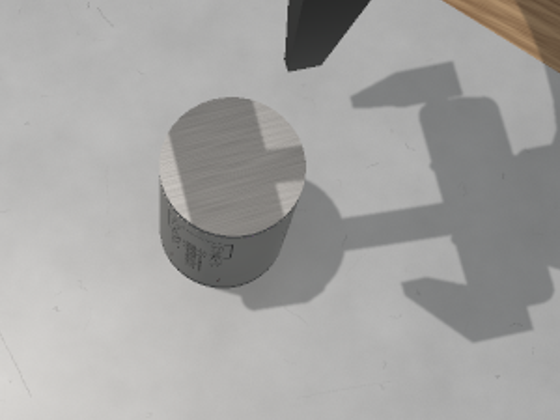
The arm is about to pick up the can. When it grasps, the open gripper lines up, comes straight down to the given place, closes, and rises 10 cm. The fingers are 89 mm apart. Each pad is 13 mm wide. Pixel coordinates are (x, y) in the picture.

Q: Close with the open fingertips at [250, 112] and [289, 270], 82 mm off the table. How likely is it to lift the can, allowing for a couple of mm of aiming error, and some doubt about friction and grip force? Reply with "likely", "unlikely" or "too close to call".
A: too close to call
